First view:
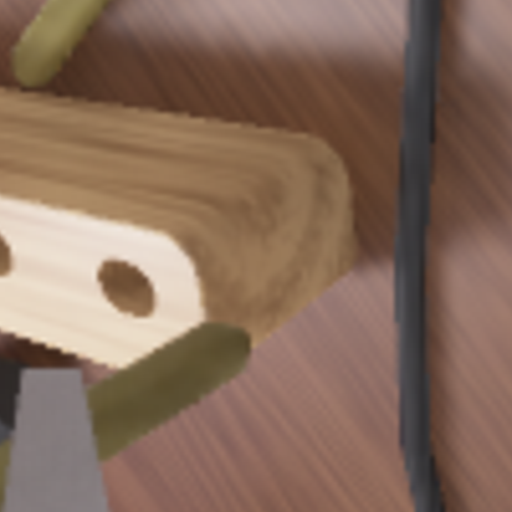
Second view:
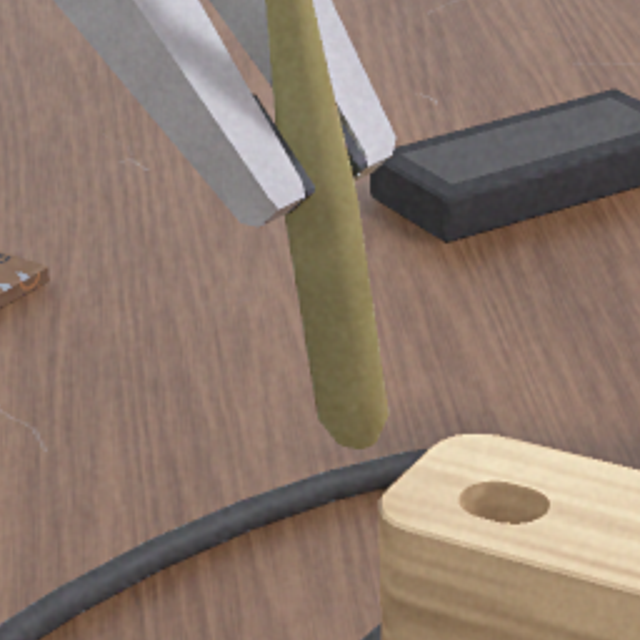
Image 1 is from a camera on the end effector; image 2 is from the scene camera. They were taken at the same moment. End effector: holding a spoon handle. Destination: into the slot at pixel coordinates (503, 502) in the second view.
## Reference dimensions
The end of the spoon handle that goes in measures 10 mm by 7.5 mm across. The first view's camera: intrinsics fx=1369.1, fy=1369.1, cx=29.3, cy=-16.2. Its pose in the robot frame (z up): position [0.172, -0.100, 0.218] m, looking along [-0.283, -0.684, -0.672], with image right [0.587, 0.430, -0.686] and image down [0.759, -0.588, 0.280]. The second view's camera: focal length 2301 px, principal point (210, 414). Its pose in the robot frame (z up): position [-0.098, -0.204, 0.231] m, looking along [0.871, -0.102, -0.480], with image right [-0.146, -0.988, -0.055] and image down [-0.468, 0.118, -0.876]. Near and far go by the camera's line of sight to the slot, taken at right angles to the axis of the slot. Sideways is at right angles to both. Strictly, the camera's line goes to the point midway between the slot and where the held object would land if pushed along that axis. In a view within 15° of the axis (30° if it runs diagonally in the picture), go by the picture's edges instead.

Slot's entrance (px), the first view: (126, 288)
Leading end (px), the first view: (234, 339)
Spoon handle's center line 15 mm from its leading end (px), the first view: (174, 376)
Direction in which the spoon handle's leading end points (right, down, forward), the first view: [0.67, -0.15, 0.73]
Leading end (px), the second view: (356, 438)
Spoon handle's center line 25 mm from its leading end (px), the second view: (332, 282)
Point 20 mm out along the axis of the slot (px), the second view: (504, 367)
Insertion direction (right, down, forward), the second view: [0.06, 0.88, 0.48]
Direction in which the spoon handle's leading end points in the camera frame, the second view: [0.16, 0.82, 0.55]
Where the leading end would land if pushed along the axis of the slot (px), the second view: (357, 456)
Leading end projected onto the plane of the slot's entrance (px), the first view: (245, 330)
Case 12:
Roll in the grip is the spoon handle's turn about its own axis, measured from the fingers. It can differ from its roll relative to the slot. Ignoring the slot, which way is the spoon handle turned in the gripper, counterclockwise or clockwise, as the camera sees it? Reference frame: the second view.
It's turned counterclockwise in the gripper.
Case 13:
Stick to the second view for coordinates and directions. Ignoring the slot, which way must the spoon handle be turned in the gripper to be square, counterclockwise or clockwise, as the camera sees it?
It must be turned clockwise in the gripper.
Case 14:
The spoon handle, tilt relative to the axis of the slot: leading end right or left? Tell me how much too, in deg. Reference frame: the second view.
5.8 deg right
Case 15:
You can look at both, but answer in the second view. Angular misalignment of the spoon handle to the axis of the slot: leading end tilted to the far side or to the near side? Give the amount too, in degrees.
5.4 deg to the far side
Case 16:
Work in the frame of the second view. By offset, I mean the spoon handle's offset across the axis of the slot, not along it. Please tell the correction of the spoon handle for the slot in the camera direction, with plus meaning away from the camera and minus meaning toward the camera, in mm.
-12.4 mm
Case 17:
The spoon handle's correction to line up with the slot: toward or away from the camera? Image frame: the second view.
Toward
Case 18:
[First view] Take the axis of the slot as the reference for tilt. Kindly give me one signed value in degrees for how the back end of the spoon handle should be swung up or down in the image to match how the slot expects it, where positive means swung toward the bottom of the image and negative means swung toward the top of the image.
+4.3°
